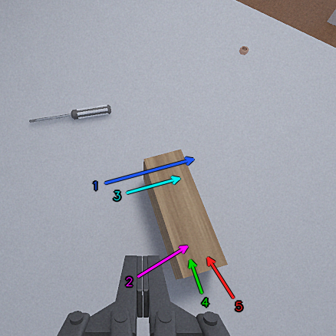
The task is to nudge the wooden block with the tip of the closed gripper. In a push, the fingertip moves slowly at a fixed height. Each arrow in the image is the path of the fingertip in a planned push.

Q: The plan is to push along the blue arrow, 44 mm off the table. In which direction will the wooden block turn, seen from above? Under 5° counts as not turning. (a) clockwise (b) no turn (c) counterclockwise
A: a
